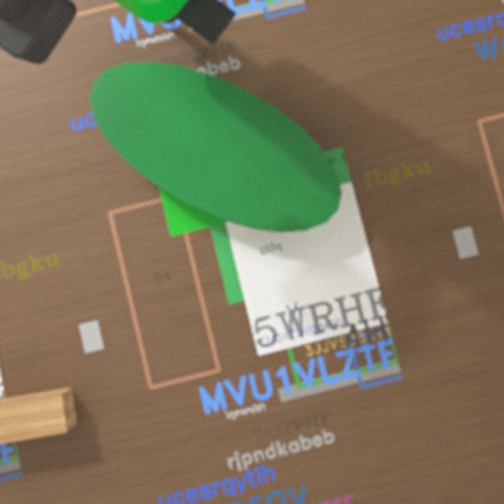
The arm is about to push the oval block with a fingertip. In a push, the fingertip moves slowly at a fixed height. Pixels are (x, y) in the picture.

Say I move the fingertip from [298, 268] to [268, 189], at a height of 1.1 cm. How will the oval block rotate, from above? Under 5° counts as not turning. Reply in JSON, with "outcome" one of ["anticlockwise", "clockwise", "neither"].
{"outcome": "anticlockwise"}
